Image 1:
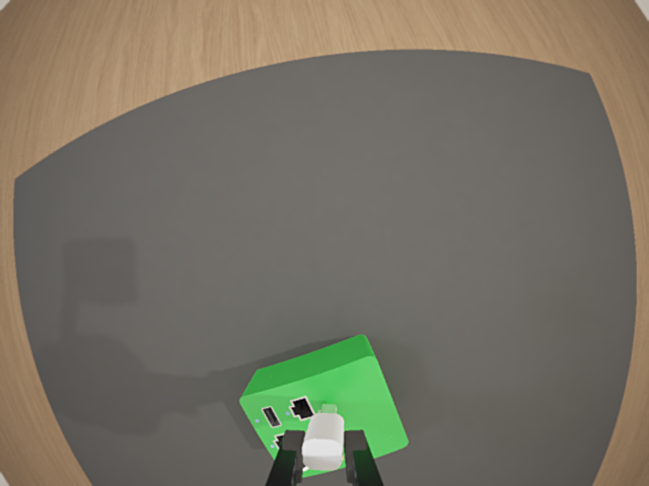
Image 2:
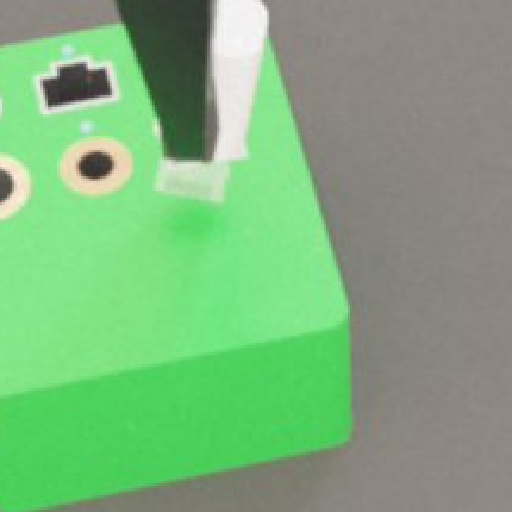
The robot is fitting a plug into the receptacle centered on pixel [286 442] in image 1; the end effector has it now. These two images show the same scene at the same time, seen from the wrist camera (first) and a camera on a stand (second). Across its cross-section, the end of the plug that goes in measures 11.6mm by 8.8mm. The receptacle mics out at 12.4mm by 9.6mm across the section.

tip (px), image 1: (329,414)
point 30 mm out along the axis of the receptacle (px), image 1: (278,479)
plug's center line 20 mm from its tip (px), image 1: (326,432)
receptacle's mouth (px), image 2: (76,87)
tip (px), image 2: (190,182)
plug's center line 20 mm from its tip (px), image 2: (205,105)
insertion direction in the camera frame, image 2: [0.02, 0.58, 0.81]
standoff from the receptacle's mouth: 6.0 mm
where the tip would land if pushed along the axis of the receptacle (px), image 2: (193,204)
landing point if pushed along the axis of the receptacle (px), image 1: (329,408)
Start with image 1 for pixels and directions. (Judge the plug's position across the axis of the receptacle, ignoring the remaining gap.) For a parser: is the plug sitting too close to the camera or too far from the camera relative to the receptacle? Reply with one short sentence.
It is too close to the camera.
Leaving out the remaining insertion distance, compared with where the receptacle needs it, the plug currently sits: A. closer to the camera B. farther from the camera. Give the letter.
A
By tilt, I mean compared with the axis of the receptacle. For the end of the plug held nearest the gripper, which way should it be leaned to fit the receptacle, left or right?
right
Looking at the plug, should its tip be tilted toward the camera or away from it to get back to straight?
toward
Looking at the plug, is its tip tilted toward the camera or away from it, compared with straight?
away
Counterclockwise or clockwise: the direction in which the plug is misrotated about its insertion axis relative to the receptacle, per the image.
clockwise
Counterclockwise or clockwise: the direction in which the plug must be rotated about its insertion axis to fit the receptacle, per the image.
counterclockwise
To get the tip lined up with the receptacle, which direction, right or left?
left
